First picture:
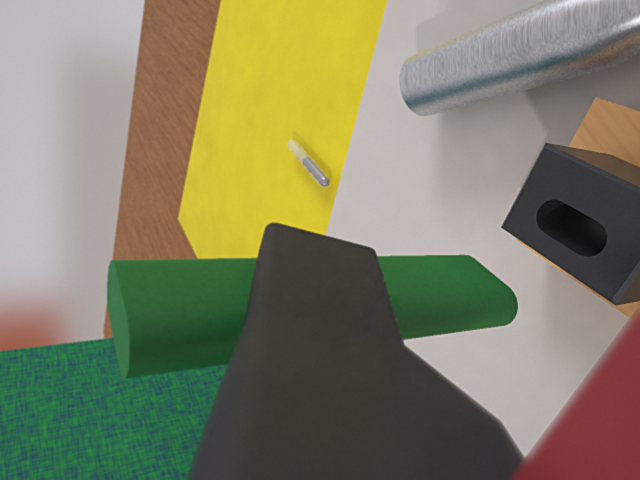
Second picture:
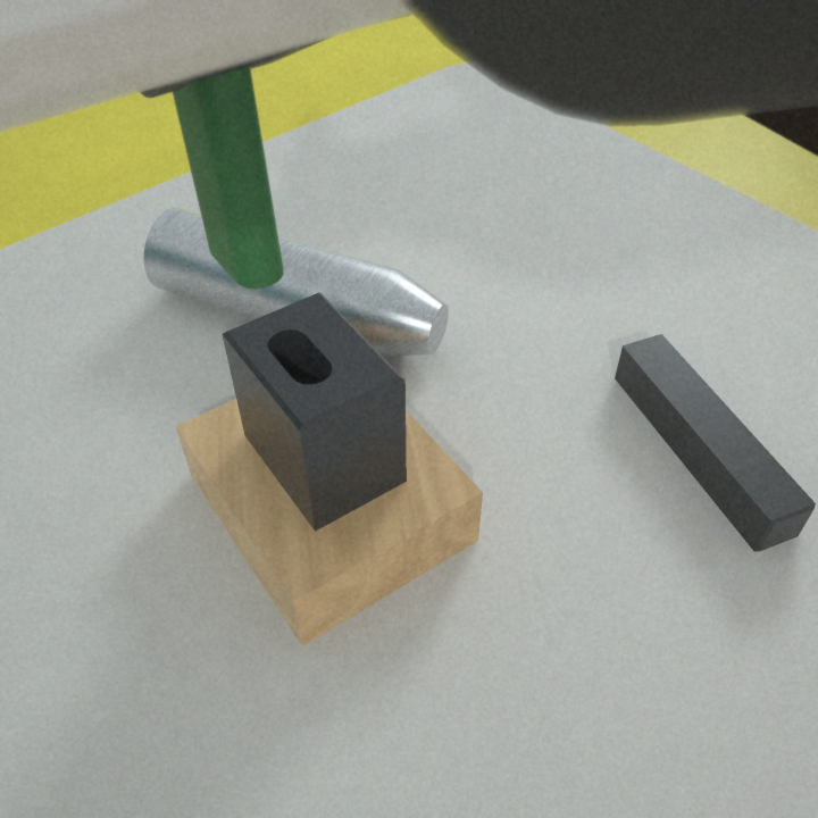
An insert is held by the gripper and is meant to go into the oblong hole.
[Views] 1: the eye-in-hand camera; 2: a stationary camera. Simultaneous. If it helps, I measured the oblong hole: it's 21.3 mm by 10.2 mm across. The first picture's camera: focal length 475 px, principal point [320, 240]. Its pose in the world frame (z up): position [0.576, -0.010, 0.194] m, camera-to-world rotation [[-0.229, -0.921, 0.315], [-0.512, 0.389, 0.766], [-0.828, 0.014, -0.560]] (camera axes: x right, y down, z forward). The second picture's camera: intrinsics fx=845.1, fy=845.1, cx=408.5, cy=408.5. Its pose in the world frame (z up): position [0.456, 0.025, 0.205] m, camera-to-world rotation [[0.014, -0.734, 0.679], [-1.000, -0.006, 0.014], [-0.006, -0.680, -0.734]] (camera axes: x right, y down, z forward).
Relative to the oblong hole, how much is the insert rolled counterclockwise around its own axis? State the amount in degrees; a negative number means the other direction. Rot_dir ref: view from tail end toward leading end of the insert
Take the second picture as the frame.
0
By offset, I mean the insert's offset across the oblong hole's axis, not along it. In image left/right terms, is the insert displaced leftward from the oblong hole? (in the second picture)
Yes
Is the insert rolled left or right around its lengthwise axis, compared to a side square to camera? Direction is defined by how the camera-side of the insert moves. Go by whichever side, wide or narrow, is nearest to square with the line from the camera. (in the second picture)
Right
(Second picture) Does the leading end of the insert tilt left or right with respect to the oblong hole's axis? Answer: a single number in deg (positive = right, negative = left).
+1
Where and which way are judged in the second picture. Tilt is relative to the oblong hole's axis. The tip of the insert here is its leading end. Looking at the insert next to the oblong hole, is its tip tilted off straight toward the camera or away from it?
Its tip is tilted off toward the camera.
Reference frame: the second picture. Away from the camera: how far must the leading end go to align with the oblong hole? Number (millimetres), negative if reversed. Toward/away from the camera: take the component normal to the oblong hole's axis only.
+11.8
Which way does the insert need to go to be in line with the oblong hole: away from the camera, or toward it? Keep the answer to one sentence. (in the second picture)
It needs to go away from the camera.
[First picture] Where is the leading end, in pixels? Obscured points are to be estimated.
[481, 289]
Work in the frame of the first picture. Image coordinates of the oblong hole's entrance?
[569, 227]
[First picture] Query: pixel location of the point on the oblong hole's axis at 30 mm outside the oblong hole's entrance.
[503, 227]
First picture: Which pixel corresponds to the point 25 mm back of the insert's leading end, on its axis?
[399, 294]
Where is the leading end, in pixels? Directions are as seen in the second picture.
[246, 260]
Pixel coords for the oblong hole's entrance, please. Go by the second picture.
[299, 356]
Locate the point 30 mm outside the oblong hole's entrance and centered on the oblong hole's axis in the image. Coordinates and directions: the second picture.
[285, 255]
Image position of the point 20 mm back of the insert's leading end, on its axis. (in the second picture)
[227, 169]
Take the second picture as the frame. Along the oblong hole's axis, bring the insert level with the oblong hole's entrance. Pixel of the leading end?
[270, 395]
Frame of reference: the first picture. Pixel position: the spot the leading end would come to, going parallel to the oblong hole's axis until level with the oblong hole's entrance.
[571, 278]
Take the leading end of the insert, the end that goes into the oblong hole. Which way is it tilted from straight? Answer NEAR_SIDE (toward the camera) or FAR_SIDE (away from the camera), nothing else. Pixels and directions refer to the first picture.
NEAR_SIDE
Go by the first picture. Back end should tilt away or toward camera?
toward
